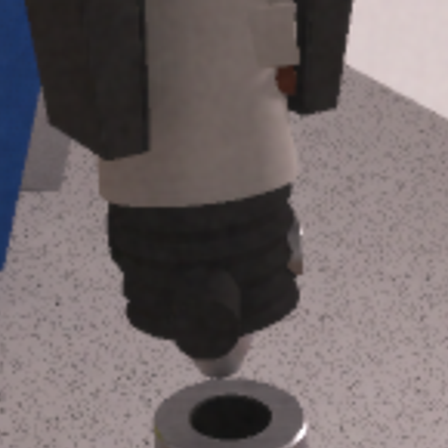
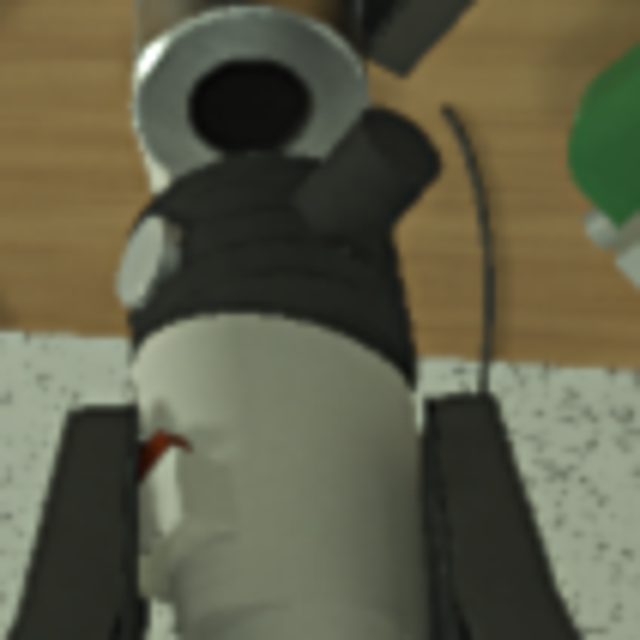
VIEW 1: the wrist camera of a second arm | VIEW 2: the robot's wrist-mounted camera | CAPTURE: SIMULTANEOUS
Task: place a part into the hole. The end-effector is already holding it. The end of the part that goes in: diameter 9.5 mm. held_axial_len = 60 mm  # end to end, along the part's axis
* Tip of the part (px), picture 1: [220, 367]
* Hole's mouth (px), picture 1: [230, 416]
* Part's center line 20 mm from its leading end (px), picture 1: [201, 212]
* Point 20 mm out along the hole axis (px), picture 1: [227, 267]
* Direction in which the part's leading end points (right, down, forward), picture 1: [0.10, 0.84, 0.54]
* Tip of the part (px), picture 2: [252, 176]
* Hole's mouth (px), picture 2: [250, 109]
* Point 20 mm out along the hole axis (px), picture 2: [254, 272]
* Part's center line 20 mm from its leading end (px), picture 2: [273, 360]
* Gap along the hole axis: 6 mm
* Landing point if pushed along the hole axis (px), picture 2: [251, 130]
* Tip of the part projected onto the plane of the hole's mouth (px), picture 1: [221, 409]
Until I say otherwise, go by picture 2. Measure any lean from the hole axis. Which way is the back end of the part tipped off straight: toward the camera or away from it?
The back end is tipped away from the camera.
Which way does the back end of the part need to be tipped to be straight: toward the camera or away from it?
The back end needs to be tipped toward the camera.
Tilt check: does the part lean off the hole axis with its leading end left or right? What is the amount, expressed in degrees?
Left, 4°
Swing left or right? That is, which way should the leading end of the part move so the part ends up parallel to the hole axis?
Right
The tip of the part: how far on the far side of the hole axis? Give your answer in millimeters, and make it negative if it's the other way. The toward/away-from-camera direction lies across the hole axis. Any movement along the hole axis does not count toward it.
2
